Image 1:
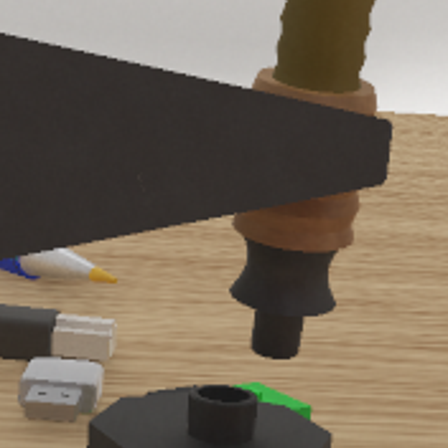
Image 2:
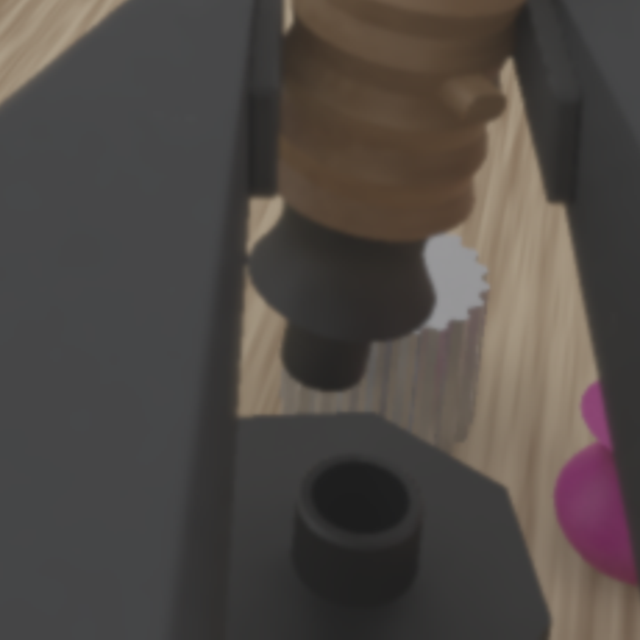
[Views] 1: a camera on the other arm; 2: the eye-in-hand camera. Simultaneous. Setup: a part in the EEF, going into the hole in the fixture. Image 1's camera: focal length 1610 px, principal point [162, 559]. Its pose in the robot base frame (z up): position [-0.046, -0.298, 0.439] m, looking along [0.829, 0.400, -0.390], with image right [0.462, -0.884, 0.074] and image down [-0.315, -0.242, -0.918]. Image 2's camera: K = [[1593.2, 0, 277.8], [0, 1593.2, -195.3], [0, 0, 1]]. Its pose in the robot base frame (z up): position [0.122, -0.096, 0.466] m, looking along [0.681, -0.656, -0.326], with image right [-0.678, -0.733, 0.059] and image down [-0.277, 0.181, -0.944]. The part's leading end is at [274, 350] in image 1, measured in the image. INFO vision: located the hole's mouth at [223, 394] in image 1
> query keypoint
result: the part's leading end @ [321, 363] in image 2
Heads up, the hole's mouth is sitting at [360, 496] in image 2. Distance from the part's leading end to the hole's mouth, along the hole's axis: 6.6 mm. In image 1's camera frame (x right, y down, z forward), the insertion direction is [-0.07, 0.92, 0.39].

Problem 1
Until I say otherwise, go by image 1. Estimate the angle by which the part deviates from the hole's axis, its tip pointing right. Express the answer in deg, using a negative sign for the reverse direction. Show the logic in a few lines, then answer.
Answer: Tip at [274, 350]
50 mm back along its center line: [318, 65]
If it were straight, that would be at [304, 58]
The difference has a component of 14.1 px right
At about 6.13 px/mm, that's 14.1 / 6.13 = 2.3 mm
Its rear end leans asin(2.3 / 50) = 3° that way, so its tip points left
Answer: -3
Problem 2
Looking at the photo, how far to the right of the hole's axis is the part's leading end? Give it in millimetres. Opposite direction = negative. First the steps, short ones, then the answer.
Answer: Tip at [274, 350], hole at [223, 394]
Gap along the axis ≈ 6.6 mm
Pushed straight in, it lands at [270, 385]
Its miss has a component of 45.5 px right
Scale that way ≈ 5.67 px/mm
Offset = 45.5 / 5.67 = 8.0 mm
Answer: +8.0
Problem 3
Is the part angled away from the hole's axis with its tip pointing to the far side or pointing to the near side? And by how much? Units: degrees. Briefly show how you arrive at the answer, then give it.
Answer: If it were straight, the part would be seen about 75° from end-on
It's seen about 68° from end-on
Its rear end leans 75 - 68 = 7° to the near side, so its tip points to the far side
Answer: Far side, 7°
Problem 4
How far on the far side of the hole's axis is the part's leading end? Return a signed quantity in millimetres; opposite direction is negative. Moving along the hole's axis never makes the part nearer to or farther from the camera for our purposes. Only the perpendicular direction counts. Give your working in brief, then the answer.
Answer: Image 1: tip at [274, 350], hole at [223, 394]
Image 2: tip at [321, 363], hole at [360, 496]
Let g be the gap along the axis, d the offset away from image 1's camera, and s the offset to the right in image 1
s ≈ 8.0 mm
In image 1 it looks 8.5 mm out along the axis: 0.96 g + 0.29 d = 8.5
In image 2 it looks -5.0 mm across the axis (right is positive): -0.95 d + 0.3 s = -5.0
Solving: g = 6.5 mm, d = 7.8 mm
Answer: +7.8
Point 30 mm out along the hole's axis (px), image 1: [239, 223]
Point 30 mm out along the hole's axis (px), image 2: [386, 223]
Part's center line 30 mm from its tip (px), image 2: [383, 101]
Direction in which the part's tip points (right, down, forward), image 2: [-0.18, 0.93, 0.33]
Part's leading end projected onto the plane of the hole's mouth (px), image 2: [317, 417]
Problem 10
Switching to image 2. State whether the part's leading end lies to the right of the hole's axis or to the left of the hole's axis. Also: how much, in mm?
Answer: Left, 4.8 mm
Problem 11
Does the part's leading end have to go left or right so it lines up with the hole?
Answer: Right
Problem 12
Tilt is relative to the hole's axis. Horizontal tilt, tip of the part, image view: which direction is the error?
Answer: Left
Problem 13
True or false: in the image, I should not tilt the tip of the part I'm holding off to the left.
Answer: True
